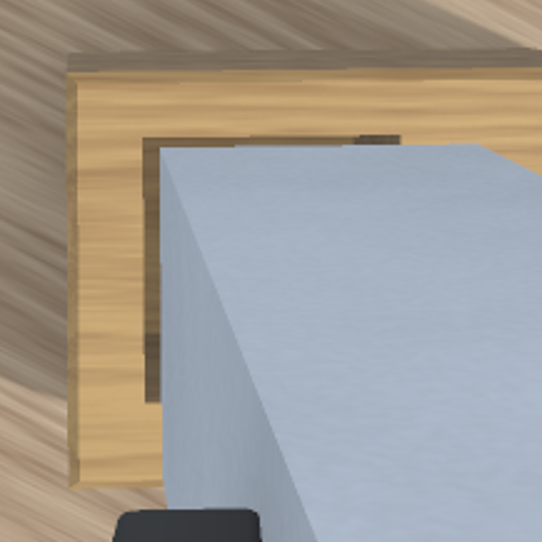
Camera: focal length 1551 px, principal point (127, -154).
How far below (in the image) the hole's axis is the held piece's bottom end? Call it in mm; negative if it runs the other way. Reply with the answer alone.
-4.7

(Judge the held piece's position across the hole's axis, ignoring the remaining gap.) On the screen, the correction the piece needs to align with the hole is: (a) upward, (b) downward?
(b) downward

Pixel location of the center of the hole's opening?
(273, 268)

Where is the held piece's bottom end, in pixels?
(319, 305)

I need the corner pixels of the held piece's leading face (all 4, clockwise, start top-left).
(171, 158), (461, 154), (468, 452), (173, 458)

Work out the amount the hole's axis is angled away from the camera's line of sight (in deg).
13 deg

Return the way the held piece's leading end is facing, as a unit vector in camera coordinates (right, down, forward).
[-0.03, 0.07, 1.00]

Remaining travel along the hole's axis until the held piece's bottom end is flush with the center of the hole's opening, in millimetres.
Hard to tell from nearly end-on: probably 29 to 50 mm. A look from the side would settle it.

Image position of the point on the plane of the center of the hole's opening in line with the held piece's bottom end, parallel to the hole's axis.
(268, 229)

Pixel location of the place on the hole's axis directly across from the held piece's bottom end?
(325, 354)

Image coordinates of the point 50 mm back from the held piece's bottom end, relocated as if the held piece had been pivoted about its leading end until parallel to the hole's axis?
(437, 482)

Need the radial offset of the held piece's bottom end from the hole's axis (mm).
4.8 mm
